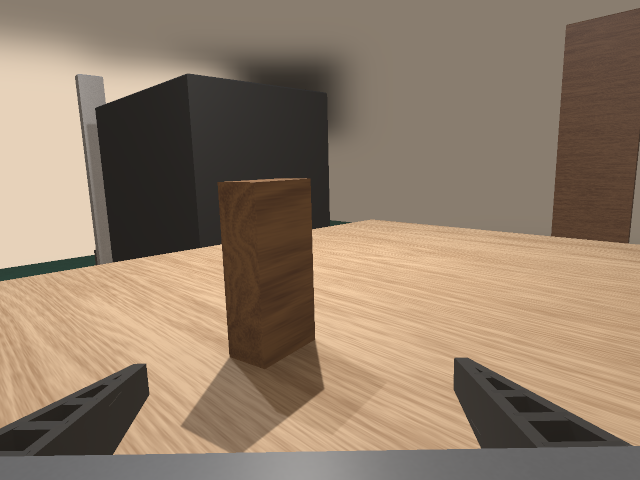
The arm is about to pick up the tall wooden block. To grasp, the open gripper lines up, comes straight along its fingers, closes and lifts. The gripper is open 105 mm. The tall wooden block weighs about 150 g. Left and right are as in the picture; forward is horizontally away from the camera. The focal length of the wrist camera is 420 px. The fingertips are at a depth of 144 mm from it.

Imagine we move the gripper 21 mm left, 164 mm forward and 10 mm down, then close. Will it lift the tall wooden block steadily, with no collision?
Yes
